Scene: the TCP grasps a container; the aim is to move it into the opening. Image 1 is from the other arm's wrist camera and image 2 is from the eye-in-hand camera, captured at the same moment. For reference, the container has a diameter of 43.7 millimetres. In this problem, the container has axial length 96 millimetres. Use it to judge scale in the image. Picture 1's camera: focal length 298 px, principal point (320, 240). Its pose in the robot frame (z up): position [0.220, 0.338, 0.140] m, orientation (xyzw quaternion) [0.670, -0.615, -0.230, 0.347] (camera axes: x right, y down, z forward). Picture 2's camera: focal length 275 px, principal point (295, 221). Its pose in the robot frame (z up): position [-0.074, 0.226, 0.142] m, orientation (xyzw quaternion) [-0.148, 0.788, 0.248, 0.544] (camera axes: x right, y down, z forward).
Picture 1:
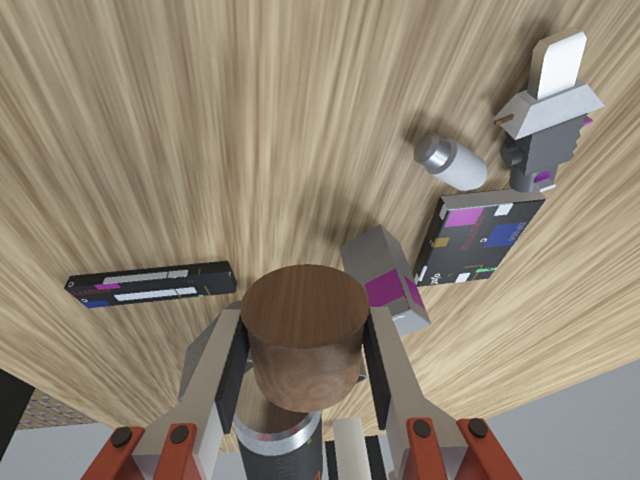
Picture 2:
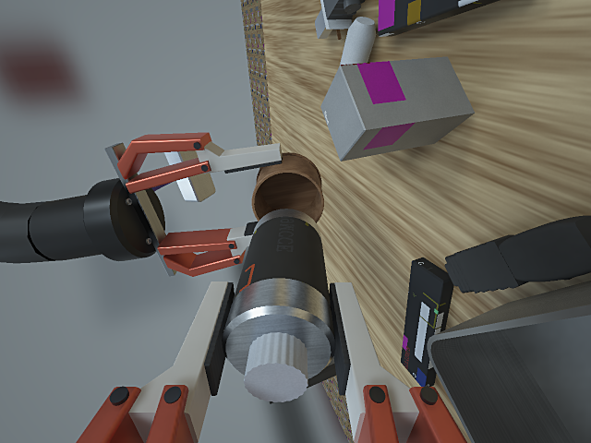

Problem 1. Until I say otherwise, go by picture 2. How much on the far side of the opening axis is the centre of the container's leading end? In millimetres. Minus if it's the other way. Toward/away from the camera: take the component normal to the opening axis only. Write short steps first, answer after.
Picture 2: leading end at (287, 237), opening at (287, 204)
Picture 1: leading end at (275, 391), opening at (307, 361)
Let g be the gap along the axis, d the offset away from picture 2's camera, and s the offset to the right in picture 2
s ≈ 0.6 mm
In picture 2 it looks 21.4 mm out along the axis: 0.42 g + 0.91 d = 21.4
In picture 1 it looks 12.5 mm out along the axis: 0.64 g + 0.15 d - 0.75 s = 12.5
Solving: g = 16.5 mm, d = 15.9 mm
Answer: 15.9

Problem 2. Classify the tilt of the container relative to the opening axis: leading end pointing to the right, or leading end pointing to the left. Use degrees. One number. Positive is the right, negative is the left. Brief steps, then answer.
Leading end at (287, 237)
50 mm back along its center line: (283, 290)
If it were straight, that would be at (284, 291)
The difference has a component of 1.7 px to the left
At about 2.05 px/mm, that's 1.7 / 2.05 = 0.8 mm
Its tail end leans asin(0.8 / 50) = 1° that way, so its leading end points to the right
Answer: 1

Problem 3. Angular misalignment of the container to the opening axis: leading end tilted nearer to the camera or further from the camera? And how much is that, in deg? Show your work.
If it were straight, the container would be seen about 32° from end-on
It's seen about 31° from end-on
Its tail end leans 32 - 31 = 1° nearer to the camera, so its leading end points further from the camera
Answer: Further, 1°
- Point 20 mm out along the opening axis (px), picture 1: (308, 389)
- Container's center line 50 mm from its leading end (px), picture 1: (283, 450)
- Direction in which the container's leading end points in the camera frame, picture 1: [-0.02, -0.89, -0.45]
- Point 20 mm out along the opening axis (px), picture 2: (287, 218)
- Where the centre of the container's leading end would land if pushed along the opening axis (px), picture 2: (287, 225)
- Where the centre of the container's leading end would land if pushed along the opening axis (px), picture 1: (273, 368)

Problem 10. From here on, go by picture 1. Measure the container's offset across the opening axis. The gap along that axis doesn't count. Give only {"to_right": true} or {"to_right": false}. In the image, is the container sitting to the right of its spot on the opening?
{"to_right": false}

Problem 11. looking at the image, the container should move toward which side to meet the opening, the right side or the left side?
the right side
